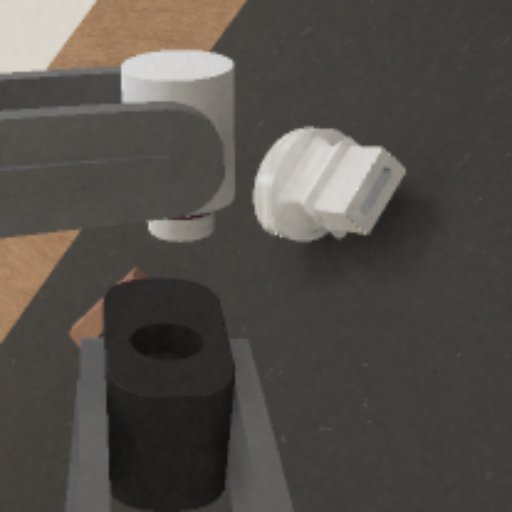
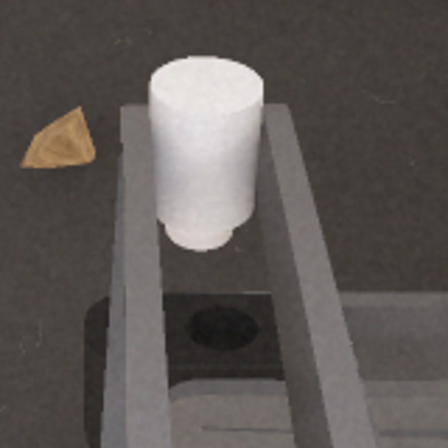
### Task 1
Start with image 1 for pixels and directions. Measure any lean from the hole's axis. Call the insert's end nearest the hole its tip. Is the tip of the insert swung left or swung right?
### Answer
It's swung right.

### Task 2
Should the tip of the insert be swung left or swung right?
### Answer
It should be swung left.

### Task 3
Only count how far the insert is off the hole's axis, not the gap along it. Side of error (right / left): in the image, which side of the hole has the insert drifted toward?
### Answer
Right

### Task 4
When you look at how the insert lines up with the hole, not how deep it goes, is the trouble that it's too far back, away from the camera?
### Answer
Yes

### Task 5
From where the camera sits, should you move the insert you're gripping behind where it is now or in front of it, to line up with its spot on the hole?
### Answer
In front

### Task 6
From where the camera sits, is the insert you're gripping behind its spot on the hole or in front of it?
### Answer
Behind
